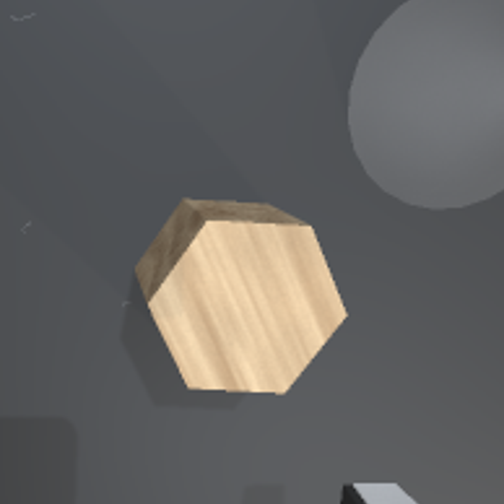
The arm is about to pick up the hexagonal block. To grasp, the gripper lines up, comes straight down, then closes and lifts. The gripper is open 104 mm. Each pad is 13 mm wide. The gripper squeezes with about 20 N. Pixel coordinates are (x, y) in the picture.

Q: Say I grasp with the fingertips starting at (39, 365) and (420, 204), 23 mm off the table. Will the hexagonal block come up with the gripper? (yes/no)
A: yes
